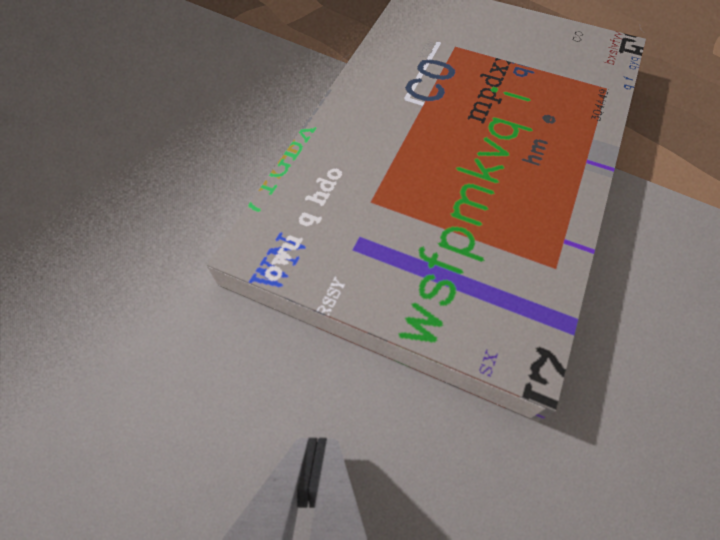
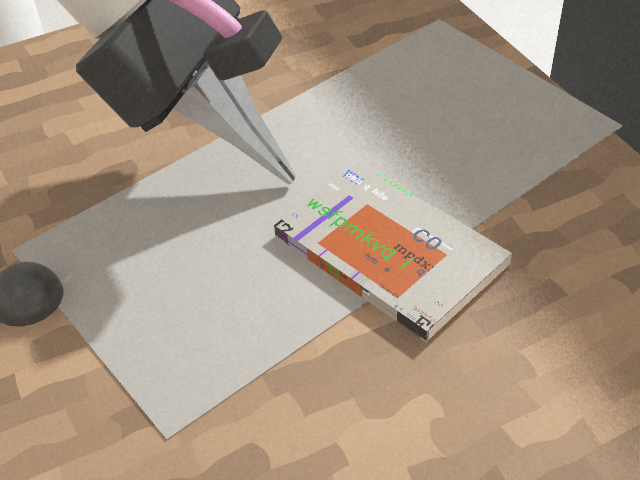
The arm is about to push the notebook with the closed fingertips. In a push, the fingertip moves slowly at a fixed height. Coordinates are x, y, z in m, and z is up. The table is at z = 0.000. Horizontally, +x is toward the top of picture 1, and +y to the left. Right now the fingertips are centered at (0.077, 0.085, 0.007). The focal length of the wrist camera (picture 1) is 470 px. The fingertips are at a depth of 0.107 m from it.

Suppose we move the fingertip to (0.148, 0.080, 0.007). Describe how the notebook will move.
It slides, and turns clockwise by about 15° (seen from above).

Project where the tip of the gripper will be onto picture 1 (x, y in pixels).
(343, 196)

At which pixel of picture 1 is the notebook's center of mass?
(456, 148)
